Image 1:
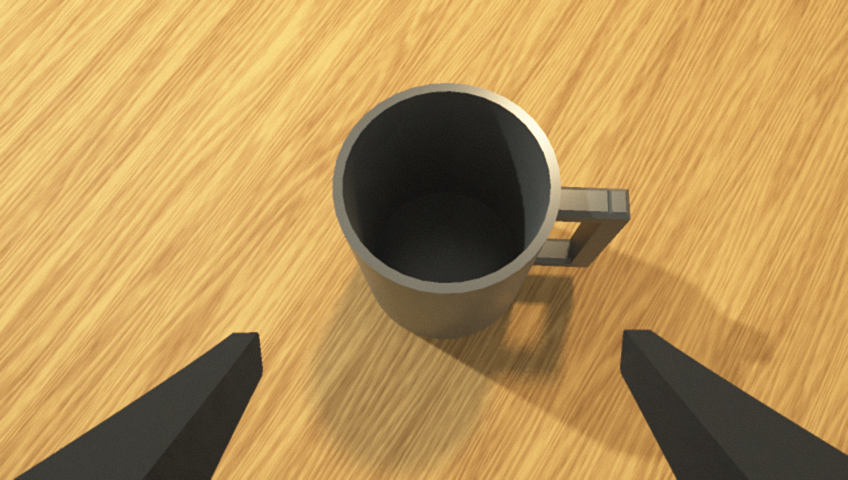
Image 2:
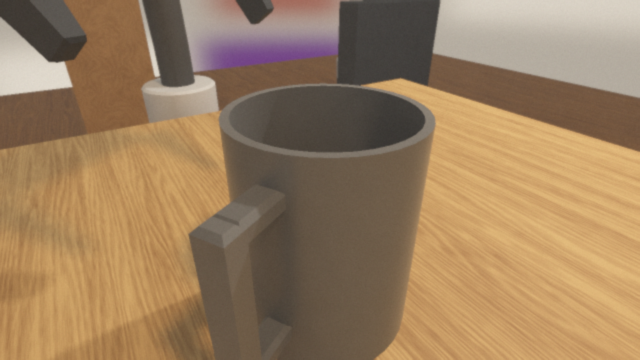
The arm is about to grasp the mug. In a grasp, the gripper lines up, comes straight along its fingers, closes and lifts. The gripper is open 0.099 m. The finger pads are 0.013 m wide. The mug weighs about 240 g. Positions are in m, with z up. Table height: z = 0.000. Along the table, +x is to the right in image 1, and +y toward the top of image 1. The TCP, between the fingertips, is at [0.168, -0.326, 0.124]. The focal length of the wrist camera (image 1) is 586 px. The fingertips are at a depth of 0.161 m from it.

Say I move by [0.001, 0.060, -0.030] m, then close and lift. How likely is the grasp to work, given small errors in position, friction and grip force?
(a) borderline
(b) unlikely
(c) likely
c
